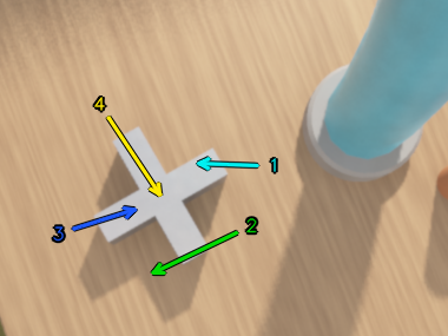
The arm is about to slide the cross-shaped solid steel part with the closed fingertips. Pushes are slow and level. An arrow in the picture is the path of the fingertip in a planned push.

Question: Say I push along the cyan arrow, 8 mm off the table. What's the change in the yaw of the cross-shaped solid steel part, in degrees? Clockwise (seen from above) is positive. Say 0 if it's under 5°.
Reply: -12
